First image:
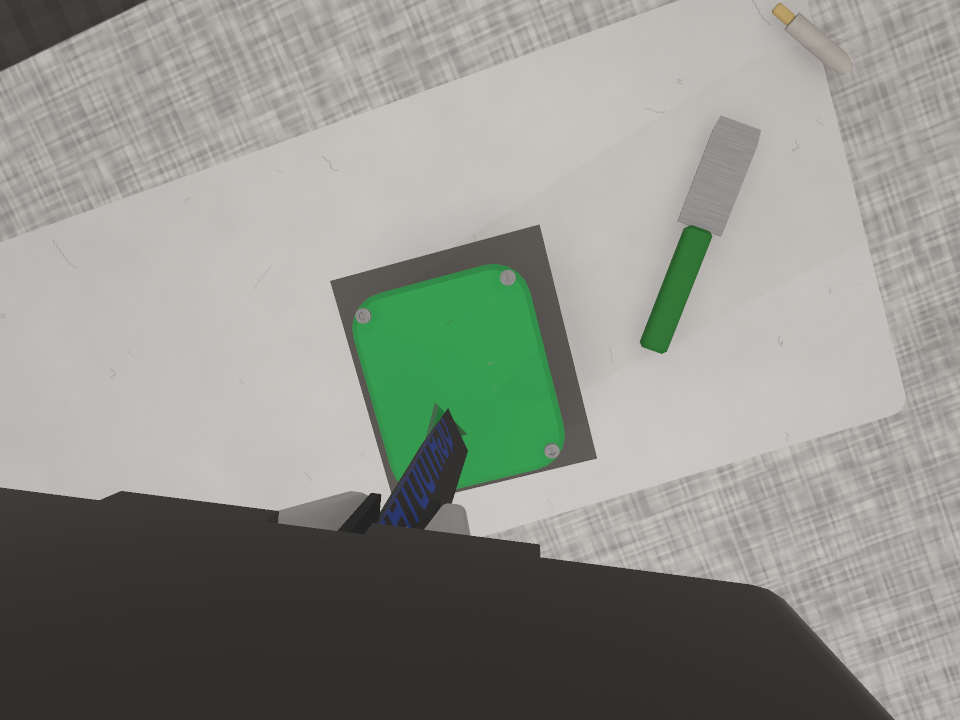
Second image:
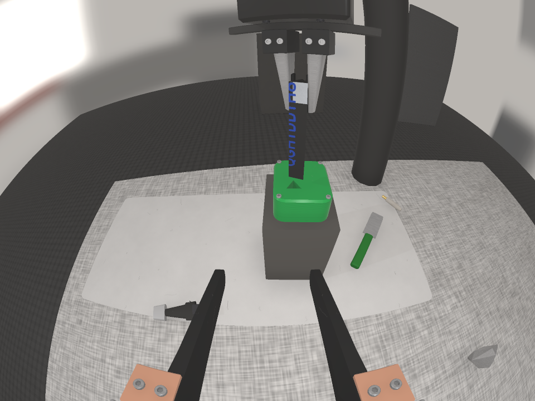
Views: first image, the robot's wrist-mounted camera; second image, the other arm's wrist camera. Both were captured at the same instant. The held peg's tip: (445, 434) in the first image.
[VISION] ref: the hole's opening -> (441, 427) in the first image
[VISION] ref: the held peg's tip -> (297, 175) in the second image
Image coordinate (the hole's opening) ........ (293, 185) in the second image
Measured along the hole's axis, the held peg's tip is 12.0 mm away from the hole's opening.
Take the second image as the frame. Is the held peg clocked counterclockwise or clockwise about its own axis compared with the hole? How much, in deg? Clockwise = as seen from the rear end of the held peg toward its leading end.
clockwise, 20°
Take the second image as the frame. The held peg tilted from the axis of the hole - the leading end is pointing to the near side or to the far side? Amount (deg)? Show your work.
If it were straight, the held peg would be seen about 52° from end-on
It's seen about 52° from end-on
Its rear end leans 52 - 52 = 0°
So: 0°
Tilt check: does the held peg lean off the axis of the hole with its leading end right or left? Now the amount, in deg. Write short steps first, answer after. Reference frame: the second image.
Leading end at (297, 175)
50 mm back along its center line: (298, 125)
If it were straight, that would be at (300, 125)
The difference has a component of 1.7 px left
At about 1.28 px/mm, that's 1.7 / 1.28 = 1.3 mm
Its rear end leans asin(1.3 / 50) = 1° that way, so its leading end points right
So: right, 1°
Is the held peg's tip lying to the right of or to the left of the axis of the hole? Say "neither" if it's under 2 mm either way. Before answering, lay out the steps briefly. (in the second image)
Leading end at (297, 175), hole at (293, 185)
Gap along the axis ≈ 12.0 mm
Pushed straight in, it lands at (296, 185)
Its miss has a component of 2.6 px right
Scale that way ≈ 1.05 px/mm
Offset = 2.6 / 1.05 = 2.5 mm
So: right
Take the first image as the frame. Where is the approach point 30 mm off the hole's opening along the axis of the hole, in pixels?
(429, 454)
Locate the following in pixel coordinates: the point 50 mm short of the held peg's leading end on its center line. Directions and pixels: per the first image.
(414, 498)
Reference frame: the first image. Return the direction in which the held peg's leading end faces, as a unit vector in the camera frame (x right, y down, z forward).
[0.06, -0.13, 0.99]
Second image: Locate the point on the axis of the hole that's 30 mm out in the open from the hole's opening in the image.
(295, 159)
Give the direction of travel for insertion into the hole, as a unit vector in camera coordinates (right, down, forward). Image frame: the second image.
[0.02, 0.71, 0.70]
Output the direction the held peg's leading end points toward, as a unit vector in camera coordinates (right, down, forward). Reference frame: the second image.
[0.05, 0.71, 0.70]
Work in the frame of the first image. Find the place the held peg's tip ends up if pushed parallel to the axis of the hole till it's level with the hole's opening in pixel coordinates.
(449, 425)
